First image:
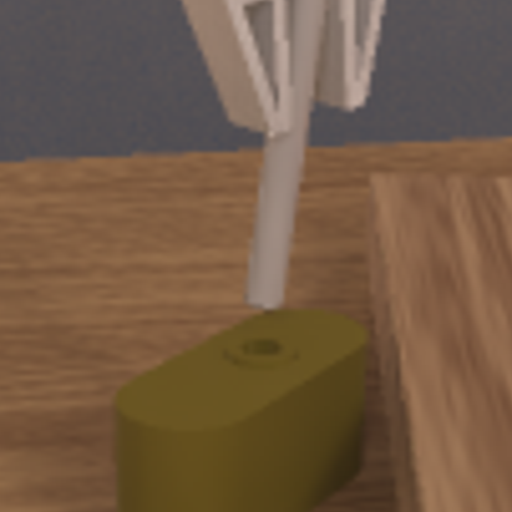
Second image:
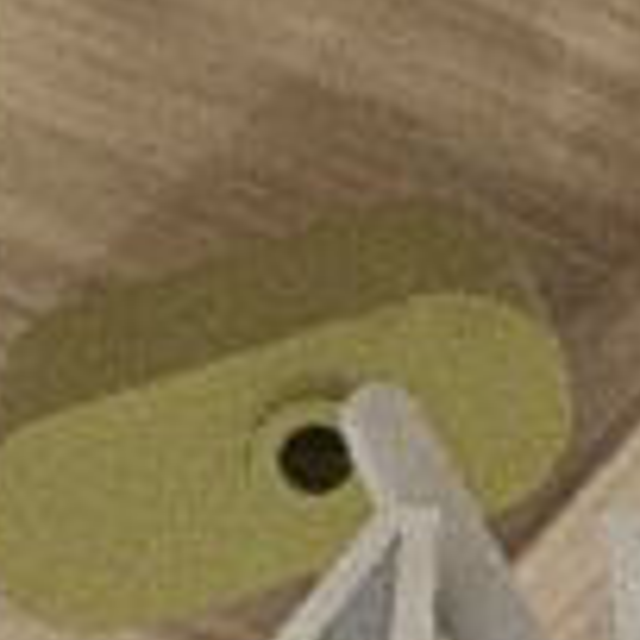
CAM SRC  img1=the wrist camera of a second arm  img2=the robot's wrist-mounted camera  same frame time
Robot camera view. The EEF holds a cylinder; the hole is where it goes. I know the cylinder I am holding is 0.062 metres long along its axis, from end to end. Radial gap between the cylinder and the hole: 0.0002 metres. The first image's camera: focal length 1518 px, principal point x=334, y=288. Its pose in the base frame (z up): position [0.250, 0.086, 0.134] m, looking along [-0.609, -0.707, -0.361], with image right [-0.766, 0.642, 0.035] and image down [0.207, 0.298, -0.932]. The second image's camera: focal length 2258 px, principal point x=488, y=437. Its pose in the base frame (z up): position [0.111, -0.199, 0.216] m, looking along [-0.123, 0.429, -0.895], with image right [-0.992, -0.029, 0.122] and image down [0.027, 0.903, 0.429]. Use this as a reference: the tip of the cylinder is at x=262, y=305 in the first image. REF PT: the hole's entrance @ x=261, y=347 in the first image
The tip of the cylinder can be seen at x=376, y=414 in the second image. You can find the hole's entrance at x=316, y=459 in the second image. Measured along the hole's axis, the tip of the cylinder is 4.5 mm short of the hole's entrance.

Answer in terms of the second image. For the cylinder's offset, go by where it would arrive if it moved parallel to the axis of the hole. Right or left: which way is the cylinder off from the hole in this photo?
It's off to the right.
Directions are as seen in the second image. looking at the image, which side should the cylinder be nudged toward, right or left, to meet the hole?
left
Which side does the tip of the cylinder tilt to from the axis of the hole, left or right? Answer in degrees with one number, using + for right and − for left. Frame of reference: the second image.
-8
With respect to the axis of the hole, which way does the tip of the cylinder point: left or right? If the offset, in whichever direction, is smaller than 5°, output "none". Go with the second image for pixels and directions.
left
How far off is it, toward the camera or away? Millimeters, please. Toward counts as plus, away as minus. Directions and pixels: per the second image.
+6 mm
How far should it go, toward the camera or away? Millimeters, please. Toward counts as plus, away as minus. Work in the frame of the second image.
-6 mm
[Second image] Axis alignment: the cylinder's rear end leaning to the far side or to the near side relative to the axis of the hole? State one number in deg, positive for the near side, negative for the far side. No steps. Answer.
-1
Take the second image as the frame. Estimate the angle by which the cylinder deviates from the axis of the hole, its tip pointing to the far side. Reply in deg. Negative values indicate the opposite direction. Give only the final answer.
-1
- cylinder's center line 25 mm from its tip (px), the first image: x=282, y=169
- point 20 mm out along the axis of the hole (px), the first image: x=263, y=239
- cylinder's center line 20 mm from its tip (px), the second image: x=430, y=515
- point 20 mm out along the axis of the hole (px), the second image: x=329, y=563
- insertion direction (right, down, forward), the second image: [-0.12, -0.43, 0.89]
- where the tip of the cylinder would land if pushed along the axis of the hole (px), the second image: x=372, y=393
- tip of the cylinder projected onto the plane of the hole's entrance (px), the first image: x=262, y=328
